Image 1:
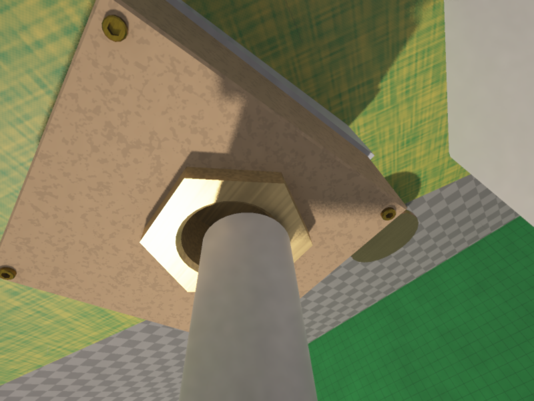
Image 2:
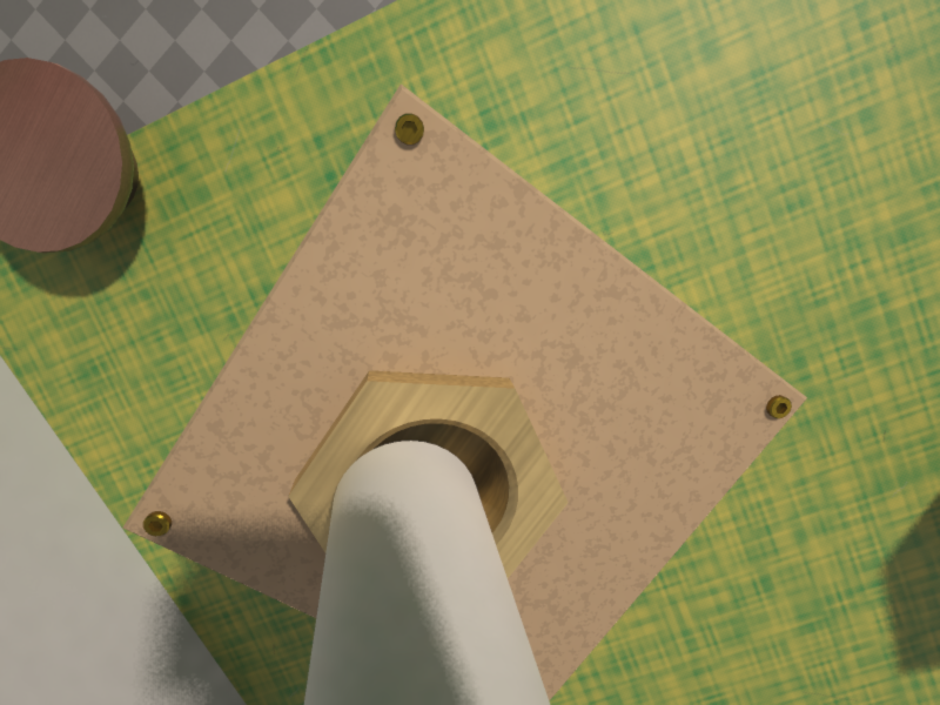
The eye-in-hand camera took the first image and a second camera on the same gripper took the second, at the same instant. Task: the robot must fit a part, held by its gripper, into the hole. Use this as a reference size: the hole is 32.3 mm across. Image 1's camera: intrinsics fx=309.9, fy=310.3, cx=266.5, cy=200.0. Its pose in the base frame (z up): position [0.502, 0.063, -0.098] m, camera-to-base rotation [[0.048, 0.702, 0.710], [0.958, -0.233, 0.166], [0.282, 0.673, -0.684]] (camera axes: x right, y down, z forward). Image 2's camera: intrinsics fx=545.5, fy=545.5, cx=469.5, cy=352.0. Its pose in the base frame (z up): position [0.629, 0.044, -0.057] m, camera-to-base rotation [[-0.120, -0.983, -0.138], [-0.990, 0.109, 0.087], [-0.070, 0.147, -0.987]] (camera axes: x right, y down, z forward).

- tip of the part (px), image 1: [246, 246]
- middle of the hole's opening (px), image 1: [230, 243]
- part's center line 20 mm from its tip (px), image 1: [247, 298]
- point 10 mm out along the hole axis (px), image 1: [230, 266]
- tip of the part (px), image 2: [406, 507]
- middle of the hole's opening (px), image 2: [433, 499]
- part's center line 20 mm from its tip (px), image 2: [412, 572]
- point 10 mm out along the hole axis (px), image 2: [435, 527]
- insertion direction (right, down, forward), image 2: [-0.11, -0.27, 0.96]
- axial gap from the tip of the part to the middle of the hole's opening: 2.0 mm
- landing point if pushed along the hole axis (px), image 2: [406, 501]
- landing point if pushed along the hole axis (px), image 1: [246, 242]
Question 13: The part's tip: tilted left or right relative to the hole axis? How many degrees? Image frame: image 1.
2.9° right
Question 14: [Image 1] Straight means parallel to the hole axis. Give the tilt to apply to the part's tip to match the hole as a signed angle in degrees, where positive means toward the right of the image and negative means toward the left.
-2.9°
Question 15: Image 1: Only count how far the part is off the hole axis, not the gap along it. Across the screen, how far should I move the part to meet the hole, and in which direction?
5.4 mm to the left
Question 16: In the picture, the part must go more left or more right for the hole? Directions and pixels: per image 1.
More left
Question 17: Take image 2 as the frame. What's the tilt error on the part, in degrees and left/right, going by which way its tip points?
2.9° left
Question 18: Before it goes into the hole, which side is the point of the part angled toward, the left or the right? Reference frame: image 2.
It's angled toward the left.
